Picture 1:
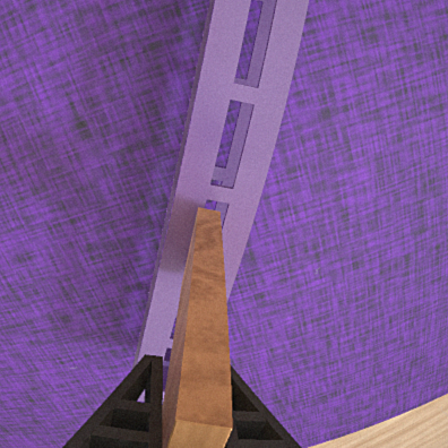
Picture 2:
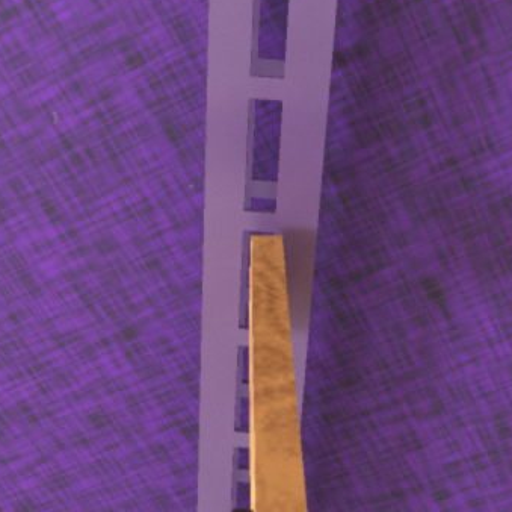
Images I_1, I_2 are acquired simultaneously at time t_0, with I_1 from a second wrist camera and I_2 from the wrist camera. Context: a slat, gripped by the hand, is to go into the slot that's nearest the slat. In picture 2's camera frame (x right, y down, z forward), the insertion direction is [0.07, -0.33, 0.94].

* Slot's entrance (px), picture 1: (208, 238)
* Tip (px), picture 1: (200, 248)
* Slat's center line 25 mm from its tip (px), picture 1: (198, 286)
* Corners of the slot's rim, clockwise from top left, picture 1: (206, 199), (229, 203), (209, 274), (188, 270)
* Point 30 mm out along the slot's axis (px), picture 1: (217, 297)
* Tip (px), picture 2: (264, 282)
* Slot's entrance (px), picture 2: (256, 282)
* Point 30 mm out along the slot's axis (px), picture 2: (241, 366)
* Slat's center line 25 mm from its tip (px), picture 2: (268, 366)
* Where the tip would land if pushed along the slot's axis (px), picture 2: (266, 275)
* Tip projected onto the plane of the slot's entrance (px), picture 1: (199, 242)
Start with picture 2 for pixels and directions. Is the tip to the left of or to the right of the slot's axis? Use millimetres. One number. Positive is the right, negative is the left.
+2
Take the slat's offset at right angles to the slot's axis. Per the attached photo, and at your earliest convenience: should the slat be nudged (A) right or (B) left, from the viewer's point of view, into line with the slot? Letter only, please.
B
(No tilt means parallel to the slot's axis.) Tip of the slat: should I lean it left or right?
Right.
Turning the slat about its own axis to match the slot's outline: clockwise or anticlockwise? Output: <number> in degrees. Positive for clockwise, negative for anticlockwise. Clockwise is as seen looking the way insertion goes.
+1.2
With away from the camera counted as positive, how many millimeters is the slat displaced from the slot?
-2 mm
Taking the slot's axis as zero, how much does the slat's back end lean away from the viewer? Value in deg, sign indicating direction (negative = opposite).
+5.9
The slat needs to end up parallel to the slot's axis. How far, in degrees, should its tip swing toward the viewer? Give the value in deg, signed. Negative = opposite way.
-5.9
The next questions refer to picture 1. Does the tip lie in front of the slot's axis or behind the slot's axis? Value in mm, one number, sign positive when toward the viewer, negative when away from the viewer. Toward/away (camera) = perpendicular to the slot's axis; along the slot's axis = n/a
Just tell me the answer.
-1
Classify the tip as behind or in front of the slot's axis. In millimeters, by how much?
Behind, 1 mm
